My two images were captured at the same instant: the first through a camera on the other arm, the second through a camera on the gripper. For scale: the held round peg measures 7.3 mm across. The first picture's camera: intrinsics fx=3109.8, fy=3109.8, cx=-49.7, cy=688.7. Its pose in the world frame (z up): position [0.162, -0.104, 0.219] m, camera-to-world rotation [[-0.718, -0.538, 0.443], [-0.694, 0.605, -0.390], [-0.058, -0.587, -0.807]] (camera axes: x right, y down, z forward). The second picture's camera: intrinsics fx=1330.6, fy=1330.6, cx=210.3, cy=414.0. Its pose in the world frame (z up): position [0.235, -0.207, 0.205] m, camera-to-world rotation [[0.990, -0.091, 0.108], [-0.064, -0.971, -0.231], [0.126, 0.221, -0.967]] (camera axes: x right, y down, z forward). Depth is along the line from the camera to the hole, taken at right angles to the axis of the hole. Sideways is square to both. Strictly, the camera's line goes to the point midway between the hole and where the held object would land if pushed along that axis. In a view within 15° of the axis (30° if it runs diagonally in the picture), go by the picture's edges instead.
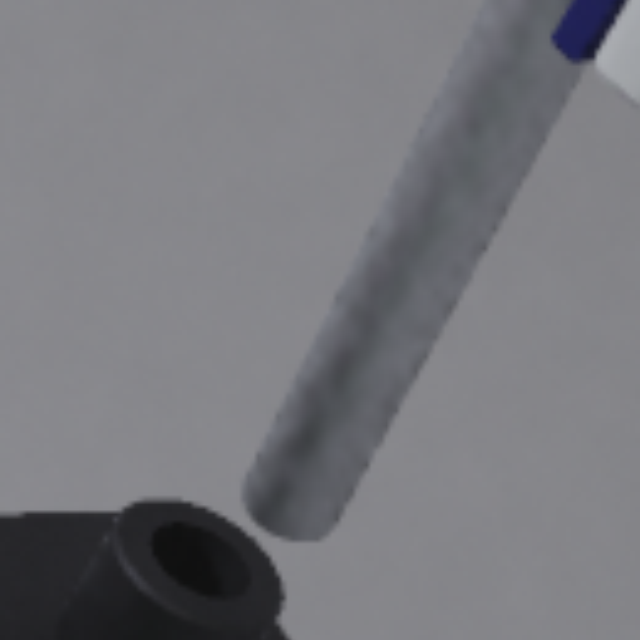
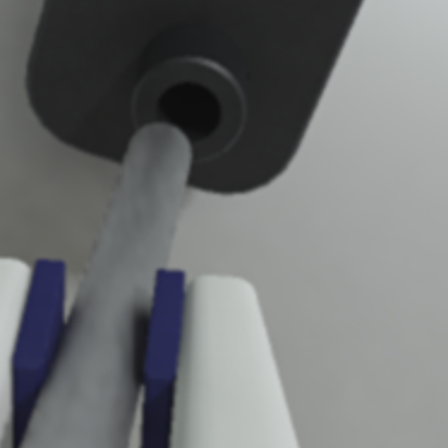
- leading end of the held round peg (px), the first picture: (289, 503)
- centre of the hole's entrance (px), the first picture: (200, 560)
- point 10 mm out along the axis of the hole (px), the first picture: (262, 458)
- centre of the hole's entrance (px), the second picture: (188, 112)
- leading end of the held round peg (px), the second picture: (159, 154)
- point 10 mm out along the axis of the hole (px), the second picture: (184, 153)
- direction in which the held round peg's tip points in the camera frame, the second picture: [0.05, -0.48, 0.88]
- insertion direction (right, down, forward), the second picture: [0.03, -0.63, 0.77]
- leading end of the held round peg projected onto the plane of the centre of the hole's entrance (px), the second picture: (163, 122)
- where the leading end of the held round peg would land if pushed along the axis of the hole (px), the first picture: (240, 583)
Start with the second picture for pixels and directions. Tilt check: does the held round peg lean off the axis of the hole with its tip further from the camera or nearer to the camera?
further
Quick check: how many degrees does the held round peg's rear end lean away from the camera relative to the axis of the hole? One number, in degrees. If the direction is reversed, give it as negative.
-11
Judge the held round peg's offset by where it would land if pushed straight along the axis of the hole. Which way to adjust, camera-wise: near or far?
Near.
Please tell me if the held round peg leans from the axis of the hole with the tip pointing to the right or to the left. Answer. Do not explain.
right
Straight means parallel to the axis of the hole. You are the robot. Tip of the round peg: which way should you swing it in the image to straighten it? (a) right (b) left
b
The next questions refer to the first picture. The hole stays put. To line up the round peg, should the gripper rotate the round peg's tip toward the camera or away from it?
Rotate the tip 10° toward the camera.
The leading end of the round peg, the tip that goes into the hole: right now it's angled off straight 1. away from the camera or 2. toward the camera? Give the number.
1
